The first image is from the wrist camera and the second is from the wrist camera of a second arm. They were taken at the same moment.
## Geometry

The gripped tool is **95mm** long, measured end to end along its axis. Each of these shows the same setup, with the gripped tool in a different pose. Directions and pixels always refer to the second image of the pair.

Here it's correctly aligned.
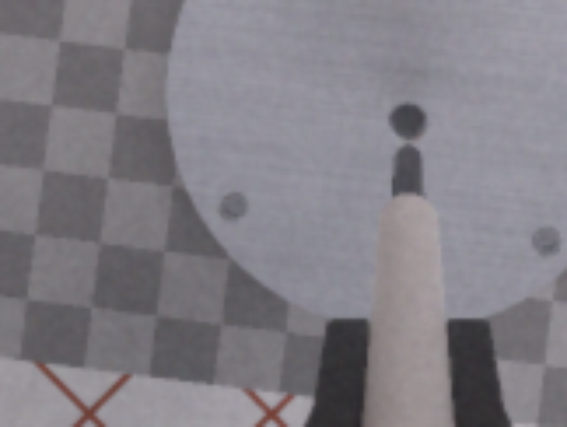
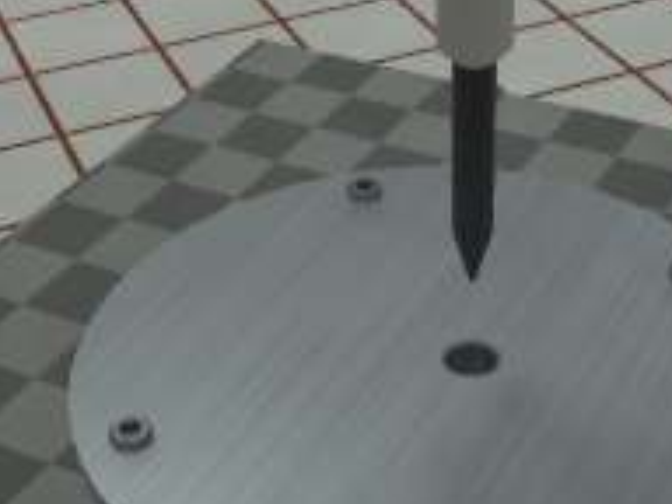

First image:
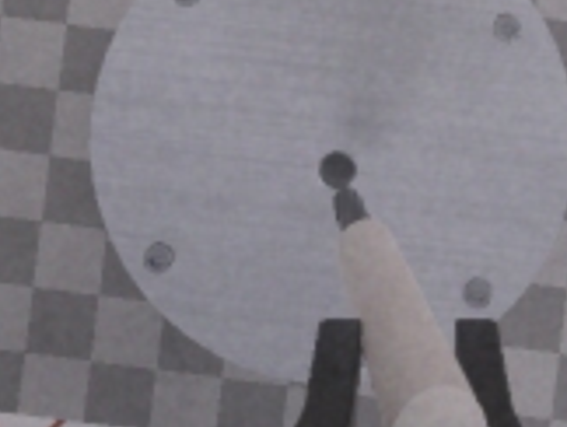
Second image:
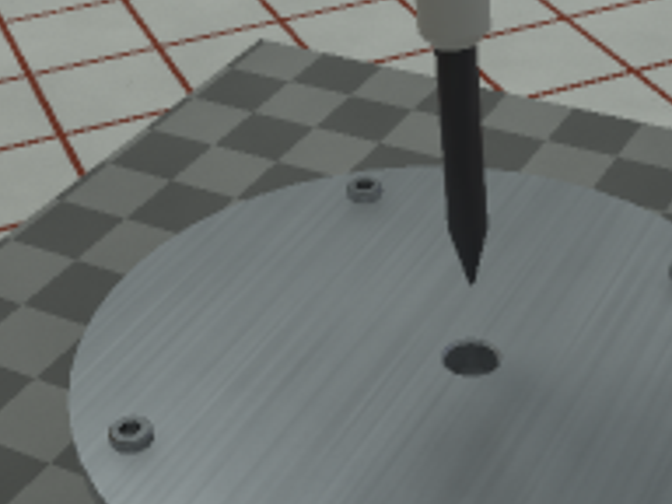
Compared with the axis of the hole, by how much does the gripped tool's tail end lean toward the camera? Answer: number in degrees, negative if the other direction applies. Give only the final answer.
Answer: -12
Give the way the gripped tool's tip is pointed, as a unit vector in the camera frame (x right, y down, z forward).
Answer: [0.09, 0.89, 0.44]

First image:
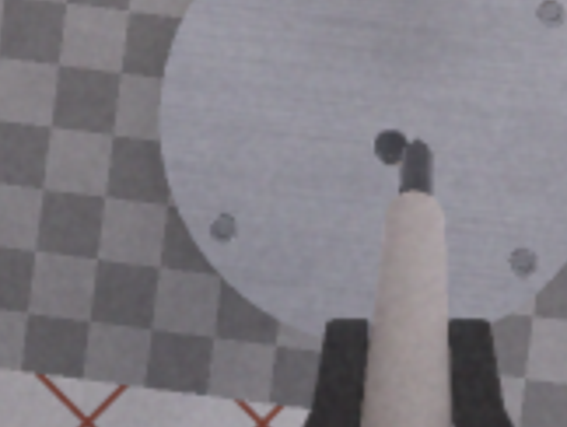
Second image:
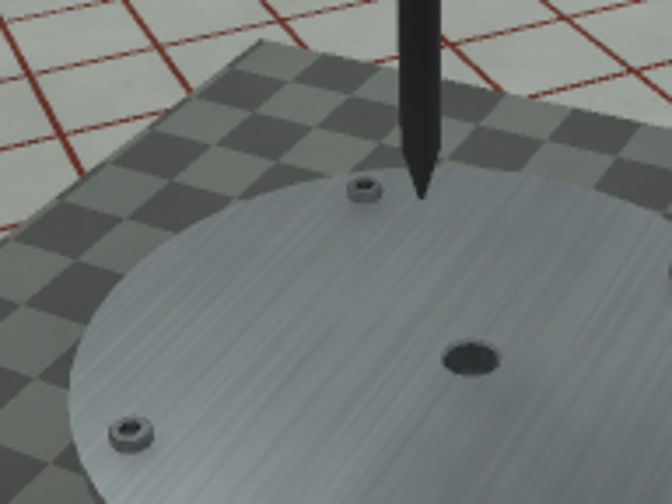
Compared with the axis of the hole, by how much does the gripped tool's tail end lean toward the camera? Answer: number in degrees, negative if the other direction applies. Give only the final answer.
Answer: 1
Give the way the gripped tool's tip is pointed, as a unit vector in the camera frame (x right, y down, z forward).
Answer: [0.03, 0.77, 0.64]

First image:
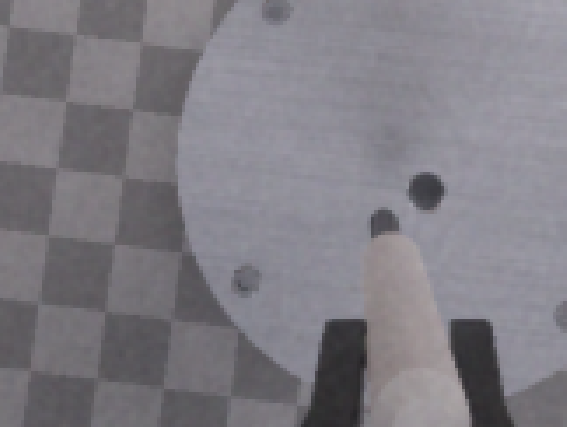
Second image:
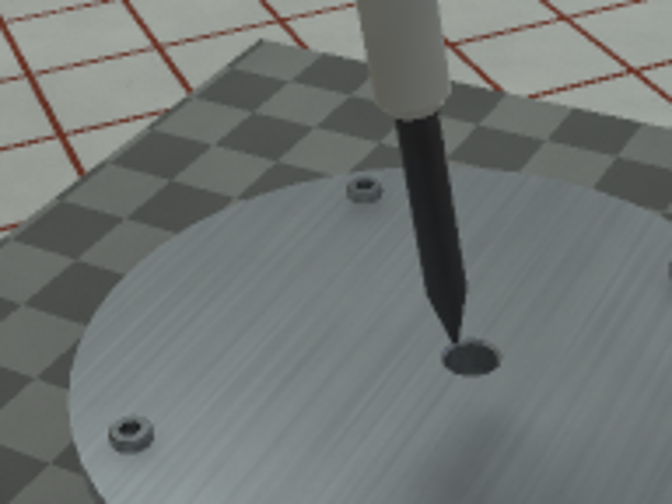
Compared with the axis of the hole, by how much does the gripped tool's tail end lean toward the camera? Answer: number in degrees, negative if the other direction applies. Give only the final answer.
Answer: -7
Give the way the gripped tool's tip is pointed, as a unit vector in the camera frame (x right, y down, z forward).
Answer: [0.17, 0.84, 0.51]
